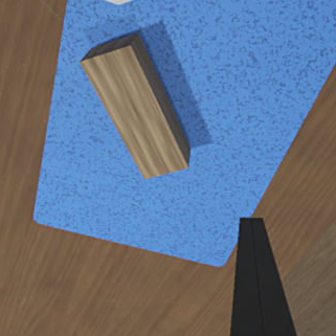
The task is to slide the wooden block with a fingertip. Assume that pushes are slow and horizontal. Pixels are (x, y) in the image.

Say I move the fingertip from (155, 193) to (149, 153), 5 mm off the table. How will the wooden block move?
It slides along with almost no turn.
